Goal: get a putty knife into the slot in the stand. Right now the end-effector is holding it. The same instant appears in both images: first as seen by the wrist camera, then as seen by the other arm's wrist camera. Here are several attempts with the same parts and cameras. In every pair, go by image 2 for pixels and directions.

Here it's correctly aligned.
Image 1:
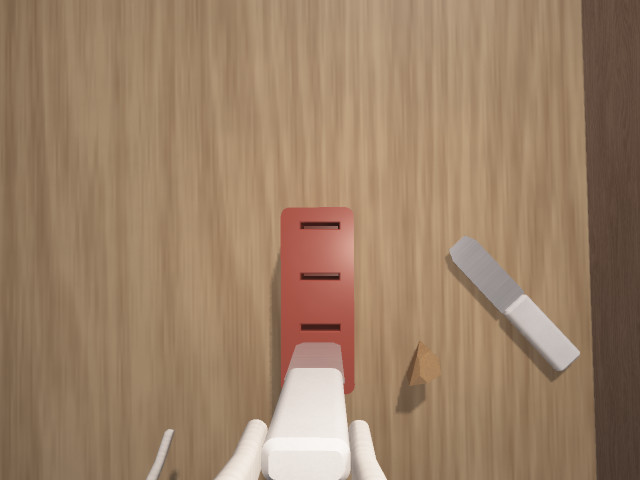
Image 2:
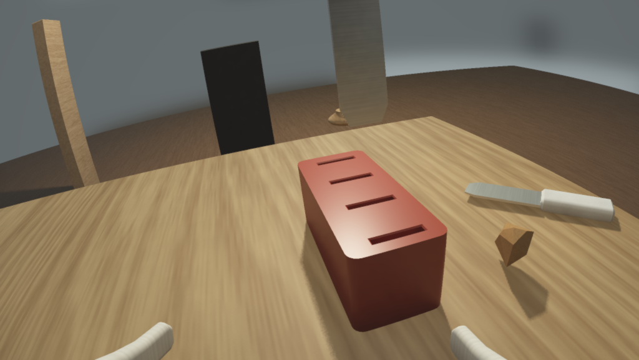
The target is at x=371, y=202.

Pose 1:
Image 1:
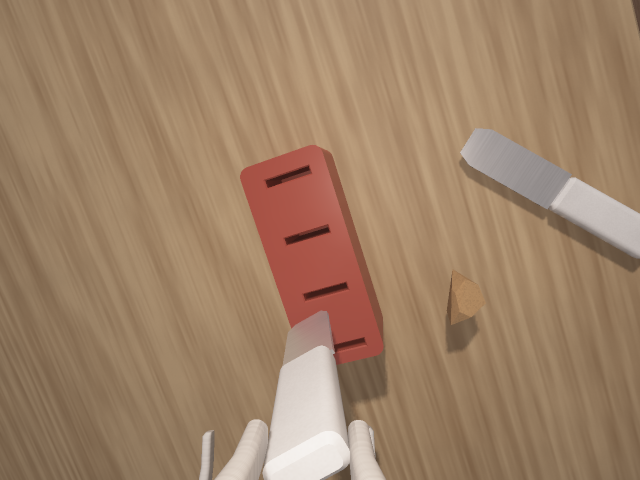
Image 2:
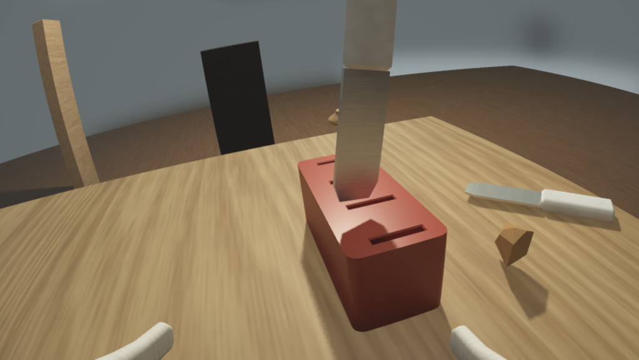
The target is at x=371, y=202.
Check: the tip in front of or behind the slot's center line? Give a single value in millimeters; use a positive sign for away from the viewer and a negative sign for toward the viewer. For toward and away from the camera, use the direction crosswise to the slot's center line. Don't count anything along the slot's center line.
-12.1

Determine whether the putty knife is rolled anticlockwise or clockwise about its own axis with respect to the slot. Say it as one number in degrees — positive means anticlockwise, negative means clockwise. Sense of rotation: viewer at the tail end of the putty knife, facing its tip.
+12

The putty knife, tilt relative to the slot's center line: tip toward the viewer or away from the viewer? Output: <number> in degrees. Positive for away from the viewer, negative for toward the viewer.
-4

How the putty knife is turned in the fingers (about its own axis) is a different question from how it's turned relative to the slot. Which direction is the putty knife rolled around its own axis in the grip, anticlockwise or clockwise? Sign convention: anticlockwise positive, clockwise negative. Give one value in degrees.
+29
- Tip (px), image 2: x=354, y=199
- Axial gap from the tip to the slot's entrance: 8.5 mm

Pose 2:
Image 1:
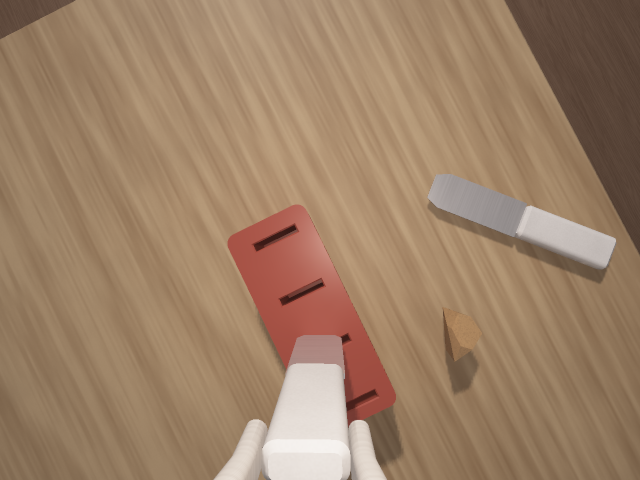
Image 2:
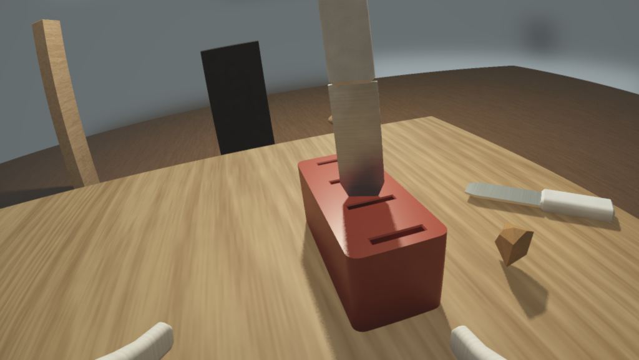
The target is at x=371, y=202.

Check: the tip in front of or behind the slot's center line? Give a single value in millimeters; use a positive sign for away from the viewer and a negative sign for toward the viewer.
+7.1

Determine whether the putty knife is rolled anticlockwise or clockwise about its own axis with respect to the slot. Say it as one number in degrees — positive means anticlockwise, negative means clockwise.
-26

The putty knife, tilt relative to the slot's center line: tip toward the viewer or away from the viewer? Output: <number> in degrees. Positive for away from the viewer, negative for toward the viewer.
+2

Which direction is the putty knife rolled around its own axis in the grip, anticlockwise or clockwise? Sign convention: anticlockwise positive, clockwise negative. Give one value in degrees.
0
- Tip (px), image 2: x=363, y=195
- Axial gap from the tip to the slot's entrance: 0.2 mm

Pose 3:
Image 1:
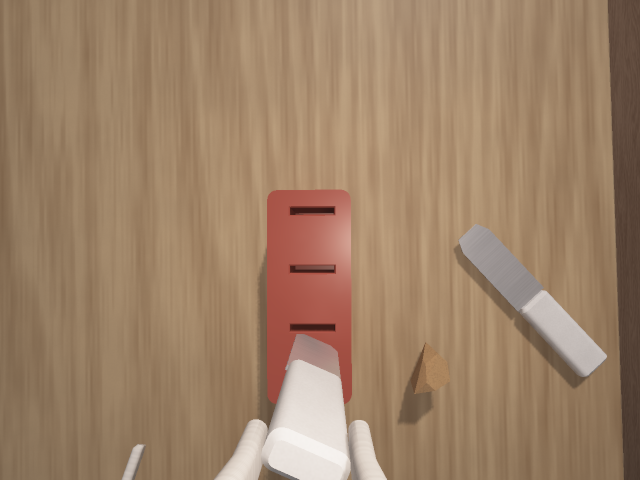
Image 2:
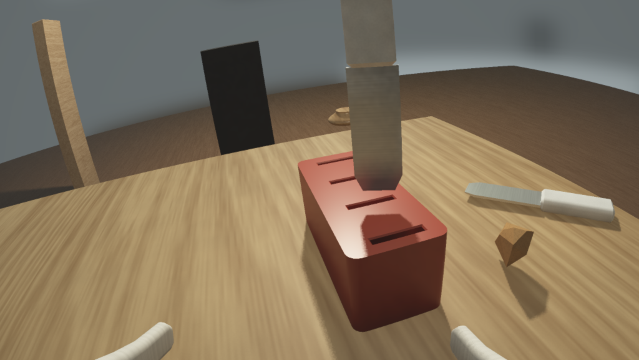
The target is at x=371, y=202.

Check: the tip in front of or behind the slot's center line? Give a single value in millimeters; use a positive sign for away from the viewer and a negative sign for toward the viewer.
-3.6

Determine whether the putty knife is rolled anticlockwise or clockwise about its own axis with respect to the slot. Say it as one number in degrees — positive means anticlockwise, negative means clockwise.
-24

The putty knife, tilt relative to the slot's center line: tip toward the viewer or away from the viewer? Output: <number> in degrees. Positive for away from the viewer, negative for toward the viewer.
+1

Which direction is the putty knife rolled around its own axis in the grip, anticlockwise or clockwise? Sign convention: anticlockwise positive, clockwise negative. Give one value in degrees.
-24
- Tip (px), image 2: x=379, y=190
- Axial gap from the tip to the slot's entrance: 8.2 mm
